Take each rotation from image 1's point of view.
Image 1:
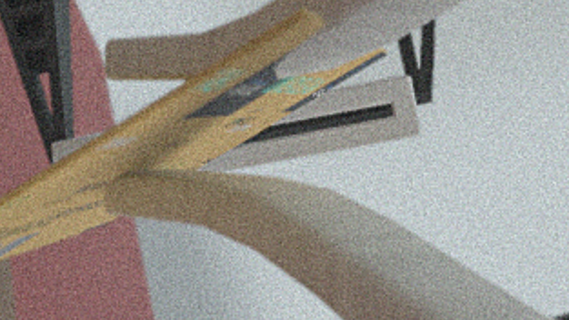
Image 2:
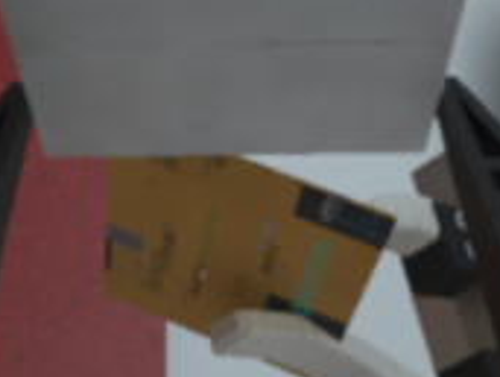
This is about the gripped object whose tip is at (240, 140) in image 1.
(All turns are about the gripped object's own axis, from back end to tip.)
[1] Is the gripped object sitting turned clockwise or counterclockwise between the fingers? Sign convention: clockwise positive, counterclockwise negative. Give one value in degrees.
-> -31.0
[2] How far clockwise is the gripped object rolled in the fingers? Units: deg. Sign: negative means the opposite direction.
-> -31.0
